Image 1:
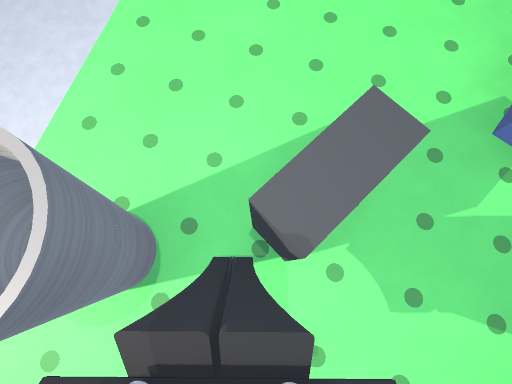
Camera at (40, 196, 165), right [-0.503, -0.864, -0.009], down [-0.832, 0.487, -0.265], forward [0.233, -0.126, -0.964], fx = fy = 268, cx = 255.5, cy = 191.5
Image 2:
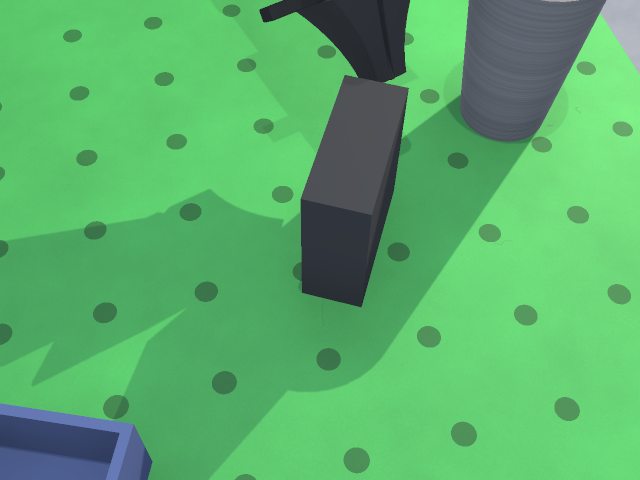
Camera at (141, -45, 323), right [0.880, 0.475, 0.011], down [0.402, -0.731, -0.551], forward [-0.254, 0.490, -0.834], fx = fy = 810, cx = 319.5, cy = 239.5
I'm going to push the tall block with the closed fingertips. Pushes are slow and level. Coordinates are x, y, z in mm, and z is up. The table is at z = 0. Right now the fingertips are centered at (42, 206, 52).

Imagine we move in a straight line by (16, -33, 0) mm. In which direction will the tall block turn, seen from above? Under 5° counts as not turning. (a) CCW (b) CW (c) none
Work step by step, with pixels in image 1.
The push goes from (233, 272) to (282, 199).
In image 1, it goes mostly up.
The center of mass is at (320, 190). Projected to the push's height, it's at (328, 180).
The push's line passes left of the center of mass.
Pushing up, left of the center of mass, turns it clockwise.
Answer: b

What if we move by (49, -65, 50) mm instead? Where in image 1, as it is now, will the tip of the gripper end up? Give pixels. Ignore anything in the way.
(332, 12)

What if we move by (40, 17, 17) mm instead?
(138, 198)

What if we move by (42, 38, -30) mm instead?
(137, 237)

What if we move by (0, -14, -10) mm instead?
(263, 255)

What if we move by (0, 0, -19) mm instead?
(237, 271)

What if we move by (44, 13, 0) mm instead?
(159, 197)

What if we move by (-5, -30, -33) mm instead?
(293, 249)
